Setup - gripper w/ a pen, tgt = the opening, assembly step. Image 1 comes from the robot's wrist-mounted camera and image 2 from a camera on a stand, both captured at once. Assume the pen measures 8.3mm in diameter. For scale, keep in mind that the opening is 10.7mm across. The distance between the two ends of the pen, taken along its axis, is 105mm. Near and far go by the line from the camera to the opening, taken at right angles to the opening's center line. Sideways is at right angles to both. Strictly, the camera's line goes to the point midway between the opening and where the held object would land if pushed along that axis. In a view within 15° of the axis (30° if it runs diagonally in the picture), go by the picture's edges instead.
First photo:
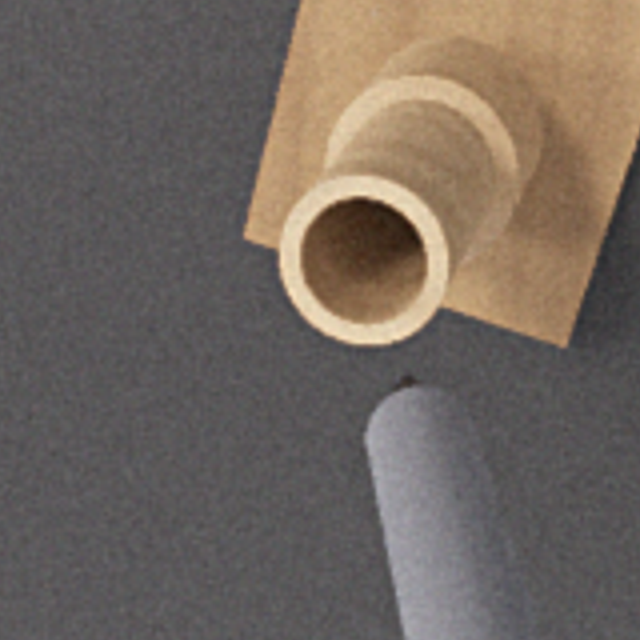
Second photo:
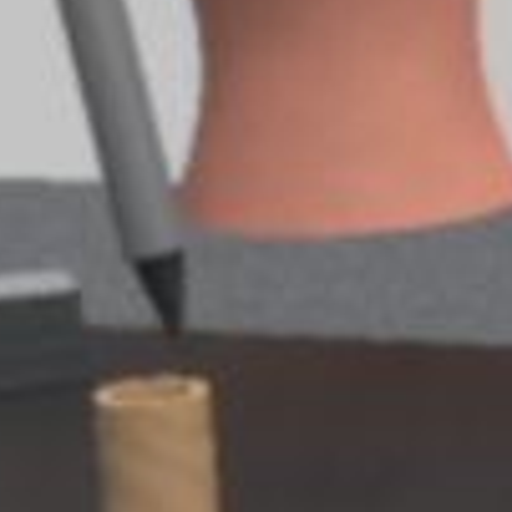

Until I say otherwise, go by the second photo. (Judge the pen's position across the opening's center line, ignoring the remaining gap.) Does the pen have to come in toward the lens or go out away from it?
in
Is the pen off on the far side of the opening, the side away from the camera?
Yes
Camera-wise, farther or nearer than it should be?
Farther
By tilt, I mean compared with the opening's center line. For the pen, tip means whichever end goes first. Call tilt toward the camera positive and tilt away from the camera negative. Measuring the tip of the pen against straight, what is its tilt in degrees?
+12°
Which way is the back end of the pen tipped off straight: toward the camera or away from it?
The back end is tipped away from the camera.
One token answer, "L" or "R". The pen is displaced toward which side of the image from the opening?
R
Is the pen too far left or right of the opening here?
right
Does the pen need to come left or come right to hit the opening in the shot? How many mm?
Left, 4 mm
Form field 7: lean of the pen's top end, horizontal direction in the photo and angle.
Left, 10°
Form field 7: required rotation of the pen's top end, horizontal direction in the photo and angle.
Right, 10°
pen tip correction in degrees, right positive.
-10
